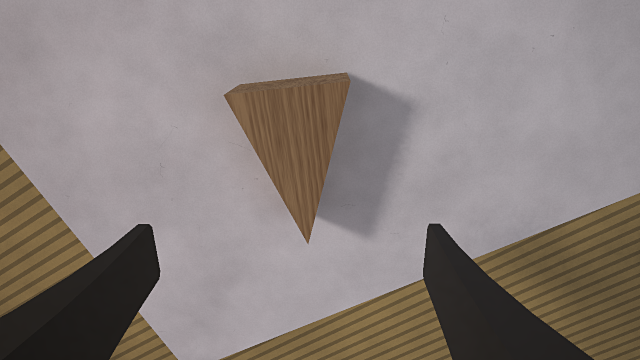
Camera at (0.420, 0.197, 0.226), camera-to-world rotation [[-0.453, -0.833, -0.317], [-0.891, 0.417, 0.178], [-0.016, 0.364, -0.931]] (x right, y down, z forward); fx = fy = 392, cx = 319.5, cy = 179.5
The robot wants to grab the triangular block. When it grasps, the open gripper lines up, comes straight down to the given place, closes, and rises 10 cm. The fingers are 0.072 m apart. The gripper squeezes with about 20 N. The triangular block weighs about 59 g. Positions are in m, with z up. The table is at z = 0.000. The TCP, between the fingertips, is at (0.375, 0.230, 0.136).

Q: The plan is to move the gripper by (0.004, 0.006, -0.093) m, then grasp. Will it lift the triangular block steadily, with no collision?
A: No.

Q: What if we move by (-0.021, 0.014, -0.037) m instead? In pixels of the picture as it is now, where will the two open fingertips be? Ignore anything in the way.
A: (198, 255) and (388, 255)

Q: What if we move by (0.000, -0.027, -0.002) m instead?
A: (244, 205) and (523, 205)
